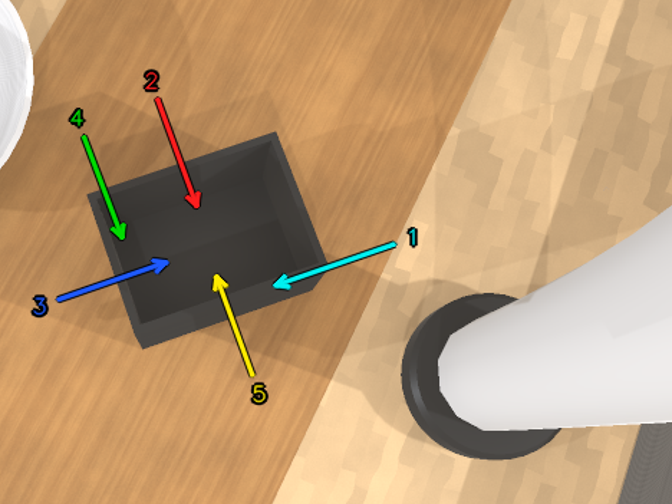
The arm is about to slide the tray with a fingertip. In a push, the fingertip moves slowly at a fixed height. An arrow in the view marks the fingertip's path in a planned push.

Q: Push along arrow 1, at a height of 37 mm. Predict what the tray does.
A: It slides, and turns clockwise by about 15° (seen from above).
